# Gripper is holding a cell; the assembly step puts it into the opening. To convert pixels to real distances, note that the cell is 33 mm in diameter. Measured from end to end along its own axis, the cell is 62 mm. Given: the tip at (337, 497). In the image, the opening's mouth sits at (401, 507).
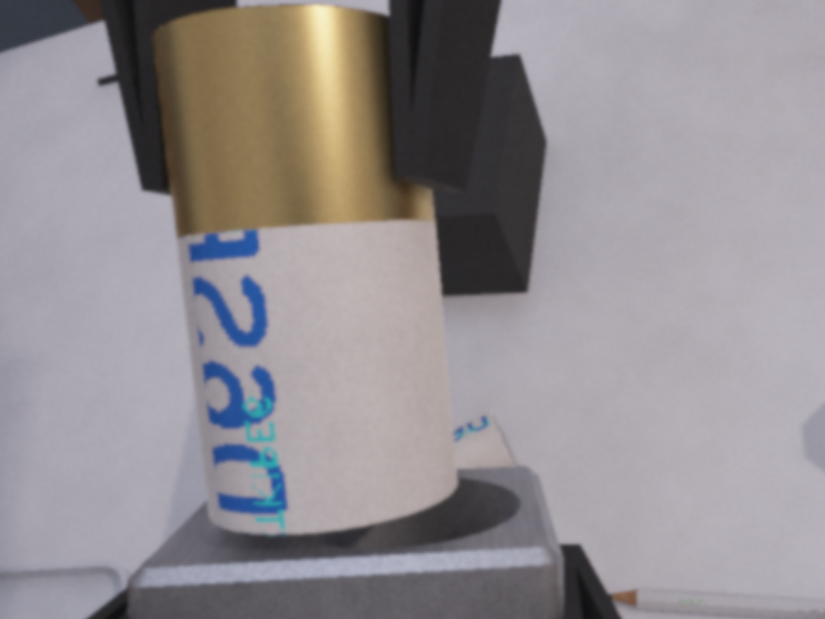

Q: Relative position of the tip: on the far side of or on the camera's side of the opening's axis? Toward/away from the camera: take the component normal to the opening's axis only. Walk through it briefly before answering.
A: Tip at (337, 497), opening at (401, 507)
Gap along the axis ≈ 3.2 mm
Pushed straight in, it lands at (338, 520)
Its miss has a component of 7.6 px towards the camera
Scale that way ≈ 2.09 px/mm
Offset = 7.6 / 2.09 = 3.6 mm
Answer: Camera's side

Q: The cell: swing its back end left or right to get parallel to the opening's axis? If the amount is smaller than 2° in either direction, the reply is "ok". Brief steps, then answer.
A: Tip at (337, 497)
50 mm back along its center line: (299, 124)
If it were straight, that would be at (315, 123)
The difference has a component of 17.2 px left
At about 7.91 px/mm, that's 17.2 / 7.91 = 2.2 mm
Its back end leans asin(2.2 / 50) = 3° that way, so its tip points right
Answer: Right

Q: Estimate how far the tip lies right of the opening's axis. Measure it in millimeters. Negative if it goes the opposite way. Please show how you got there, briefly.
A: Tip at (337, 497), opening at (401, 507)
Gap along the axis ≈ 3.2 mm
Pushed straight in, it lands at (338, 520)
Its miss has a component of 64.1 px left
Scale that way ≈ 7.28 px/mm
Offset = 64.1 / 7.28 = 8.8 mm
Answer: -8.8

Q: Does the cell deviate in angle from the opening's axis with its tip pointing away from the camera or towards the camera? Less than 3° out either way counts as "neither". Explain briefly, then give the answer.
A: If it were straight, the cell would be seen about 74° from end-on
It's seen about 76° from end-on
Its back end leans 76 - 74 = 2° away from the camera, so its tip points towards the camera
Answer: neither

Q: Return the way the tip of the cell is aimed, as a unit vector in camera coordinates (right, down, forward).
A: [0.07, 0.99, 0.11]

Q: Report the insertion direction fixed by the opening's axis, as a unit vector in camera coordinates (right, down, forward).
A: [0.03, 0.99, 0.12]
